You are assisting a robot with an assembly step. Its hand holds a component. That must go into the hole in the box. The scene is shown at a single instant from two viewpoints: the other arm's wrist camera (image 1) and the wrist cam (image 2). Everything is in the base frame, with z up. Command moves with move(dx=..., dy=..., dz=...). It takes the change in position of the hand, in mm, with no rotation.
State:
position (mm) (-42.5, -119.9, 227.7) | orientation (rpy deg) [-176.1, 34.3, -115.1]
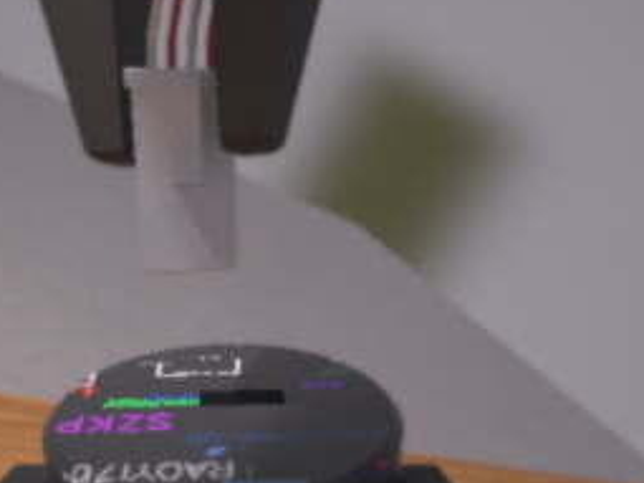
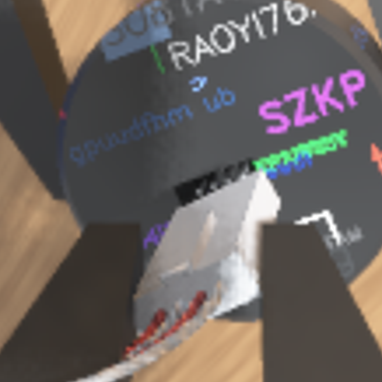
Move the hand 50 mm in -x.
move(dx=-50.0, dy=0.0, dz=0.0)
